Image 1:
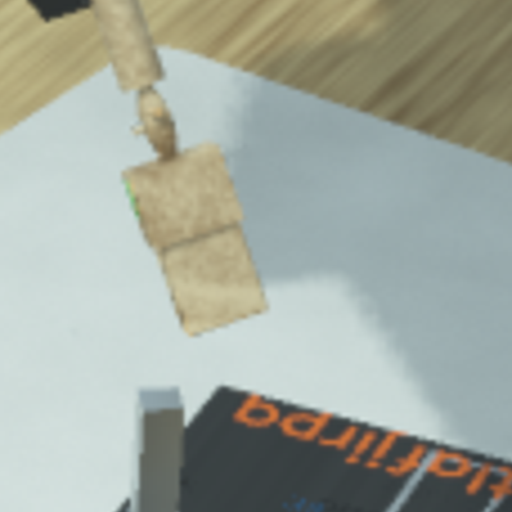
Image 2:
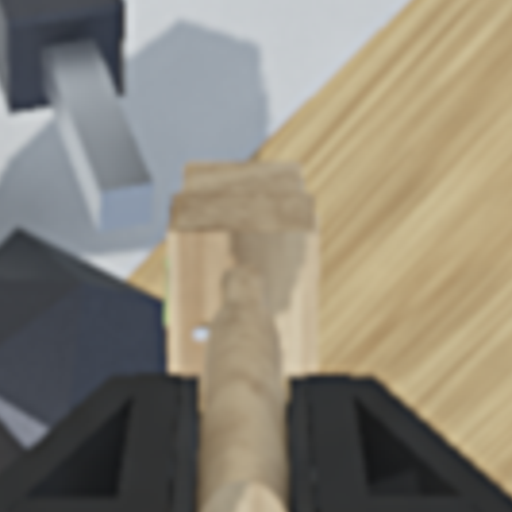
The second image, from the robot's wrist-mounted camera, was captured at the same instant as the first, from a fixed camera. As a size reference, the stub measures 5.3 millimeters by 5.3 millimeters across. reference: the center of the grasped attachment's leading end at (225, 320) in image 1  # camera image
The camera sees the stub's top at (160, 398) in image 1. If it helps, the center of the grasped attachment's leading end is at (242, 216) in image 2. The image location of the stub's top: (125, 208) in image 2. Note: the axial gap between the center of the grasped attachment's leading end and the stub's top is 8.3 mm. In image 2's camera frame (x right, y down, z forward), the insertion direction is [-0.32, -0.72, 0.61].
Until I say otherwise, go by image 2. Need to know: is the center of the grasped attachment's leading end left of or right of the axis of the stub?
right
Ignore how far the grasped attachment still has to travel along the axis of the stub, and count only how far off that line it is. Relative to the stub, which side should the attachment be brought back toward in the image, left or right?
Left
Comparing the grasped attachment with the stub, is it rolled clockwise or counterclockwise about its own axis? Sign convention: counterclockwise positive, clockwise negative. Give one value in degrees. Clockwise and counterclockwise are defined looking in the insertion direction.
0
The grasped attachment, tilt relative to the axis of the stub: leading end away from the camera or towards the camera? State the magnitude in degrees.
away, 31 degrees
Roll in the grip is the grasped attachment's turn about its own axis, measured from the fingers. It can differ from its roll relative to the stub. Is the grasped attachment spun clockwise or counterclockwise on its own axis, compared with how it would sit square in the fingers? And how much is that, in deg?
0 degrees
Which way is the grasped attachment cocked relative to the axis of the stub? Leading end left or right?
right
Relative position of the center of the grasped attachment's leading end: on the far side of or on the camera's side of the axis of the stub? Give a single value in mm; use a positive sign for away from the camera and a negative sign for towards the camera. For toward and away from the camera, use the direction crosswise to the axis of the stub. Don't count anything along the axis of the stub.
-1.8
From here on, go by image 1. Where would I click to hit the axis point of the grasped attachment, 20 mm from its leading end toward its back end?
(173, 170)
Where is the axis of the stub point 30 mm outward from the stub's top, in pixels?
(173, 189)
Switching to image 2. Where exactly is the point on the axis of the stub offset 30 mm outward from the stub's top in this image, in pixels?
(222, 452)
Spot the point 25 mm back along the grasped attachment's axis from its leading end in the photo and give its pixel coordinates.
(243, 323)
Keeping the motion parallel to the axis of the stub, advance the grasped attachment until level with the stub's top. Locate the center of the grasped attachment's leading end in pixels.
(215, 155)
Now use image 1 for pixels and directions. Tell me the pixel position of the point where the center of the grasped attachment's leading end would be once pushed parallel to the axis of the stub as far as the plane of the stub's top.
(221, 376)
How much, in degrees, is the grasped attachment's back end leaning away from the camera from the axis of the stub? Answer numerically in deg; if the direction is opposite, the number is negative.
+23
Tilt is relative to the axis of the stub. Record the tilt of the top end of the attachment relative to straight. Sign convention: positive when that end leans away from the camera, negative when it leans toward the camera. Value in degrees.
23°
